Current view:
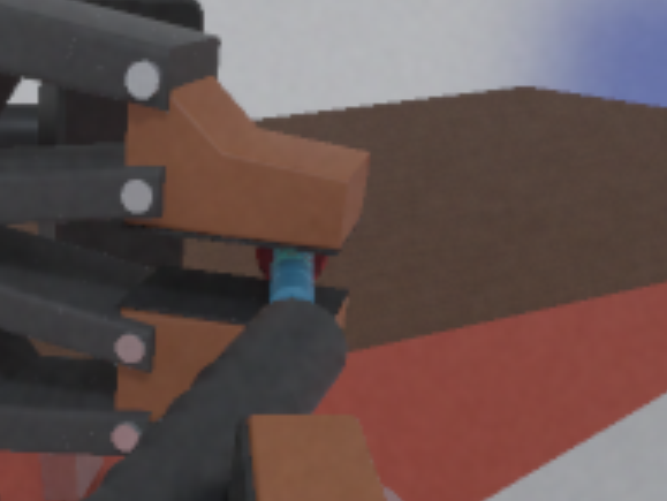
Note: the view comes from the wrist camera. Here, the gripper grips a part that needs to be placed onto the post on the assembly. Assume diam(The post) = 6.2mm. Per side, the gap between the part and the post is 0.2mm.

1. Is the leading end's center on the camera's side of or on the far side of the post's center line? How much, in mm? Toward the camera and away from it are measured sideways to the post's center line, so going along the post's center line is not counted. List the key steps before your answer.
Leading end at [297, 345], post at [291, 310]
Gap along the axis ≈ 17.3 mm
Pushed straight on, it lands at [297, 302]
Its miss has a component of 8.3 px towards the camera
Scale that way ≈ 7.28 px/mm
Offset = 8.3 / 7.28 = 1.1 mm
Answer: Camera's side, 1.1 mm
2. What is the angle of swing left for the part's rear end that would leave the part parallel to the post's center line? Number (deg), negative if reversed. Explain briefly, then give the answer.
Leading end at [297, 345]
30 mm back along its center line: [192, 475]
If it were straight, that would be at [297, 453]
The difference has a component of 107.0 px left
At about 10.49 px/mm, that's 107.0 / 10.49 = 10.2 mm
Its rear end leans asin(10.2 / 30) = 20° that way, so its leading end points right
Answer: -20
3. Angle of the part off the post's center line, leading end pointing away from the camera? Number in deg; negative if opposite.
-7
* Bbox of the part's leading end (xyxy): [249, 296, 347, 391]
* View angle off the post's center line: 17°
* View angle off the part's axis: 32°
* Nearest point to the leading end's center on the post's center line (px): [290, 354]
